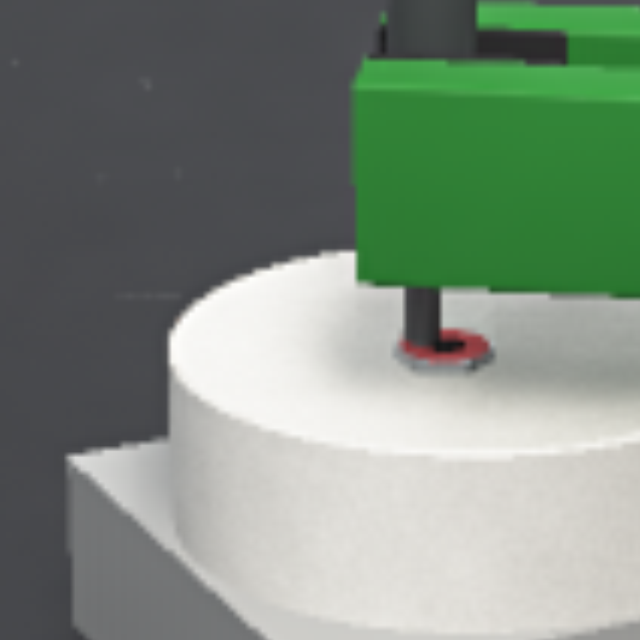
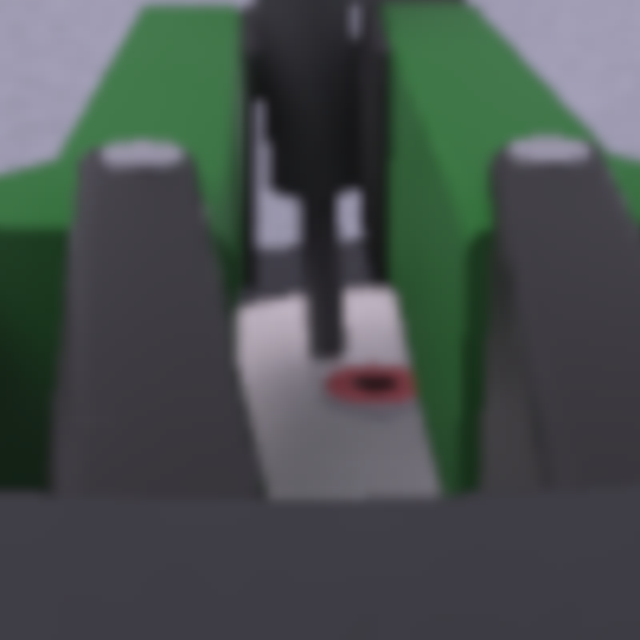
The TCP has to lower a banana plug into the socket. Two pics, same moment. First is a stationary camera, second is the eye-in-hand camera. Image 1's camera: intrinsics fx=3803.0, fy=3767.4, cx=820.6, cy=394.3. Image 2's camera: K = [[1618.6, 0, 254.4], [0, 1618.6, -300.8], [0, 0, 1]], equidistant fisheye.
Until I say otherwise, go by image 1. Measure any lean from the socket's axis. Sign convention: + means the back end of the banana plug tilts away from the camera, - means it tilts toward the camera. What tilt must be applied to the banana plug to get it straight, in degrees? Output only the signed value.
+4
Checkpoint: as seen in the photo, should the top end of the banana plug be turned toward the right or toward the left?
left
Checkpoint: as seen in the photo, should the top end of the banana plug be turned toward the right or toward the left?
left
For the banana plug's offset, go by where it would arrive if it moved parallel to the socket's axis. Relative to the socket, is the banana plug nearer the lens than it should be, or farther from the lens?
Nearer
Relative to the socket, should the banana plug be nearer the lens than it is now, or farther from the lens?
Farther
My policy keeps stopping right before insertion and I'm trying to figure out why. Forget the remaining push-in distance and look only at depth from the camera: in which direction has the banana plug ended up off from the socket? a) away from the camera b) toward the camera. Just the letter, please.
b
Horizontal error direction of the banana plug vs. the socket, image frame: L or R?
L
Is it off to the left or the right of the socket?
left
